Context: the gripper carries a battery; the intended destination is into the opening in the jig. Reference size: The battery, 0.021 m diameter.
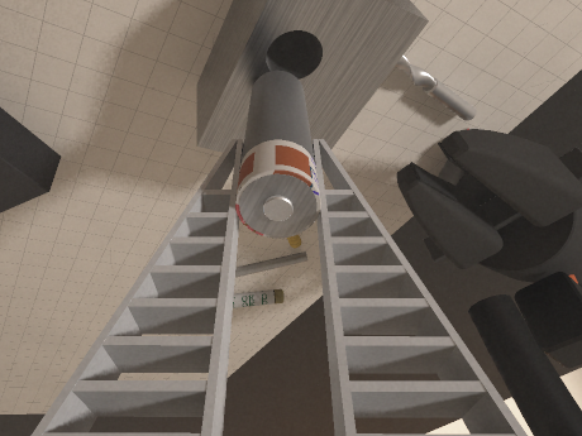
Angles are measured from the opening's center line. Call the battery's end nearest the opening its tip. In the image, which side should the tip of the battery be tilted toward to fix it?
Left

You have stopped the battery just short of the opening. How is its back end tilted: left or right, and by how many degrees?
Left, 5°

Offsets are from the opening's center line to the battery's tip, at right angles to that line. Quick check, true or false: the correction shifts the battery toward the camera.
True

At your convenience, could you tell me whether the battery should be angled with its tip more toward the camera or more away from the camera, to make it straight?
Toward

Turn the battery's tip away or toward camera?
toward

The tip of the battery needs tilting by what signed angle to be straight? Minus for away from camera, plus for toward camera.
+16°

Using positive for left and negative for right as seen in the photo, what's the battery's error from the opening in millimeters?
+10.6 mm

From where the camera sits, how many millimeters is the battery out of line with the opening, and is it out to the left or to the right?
10.6 mm, to the left
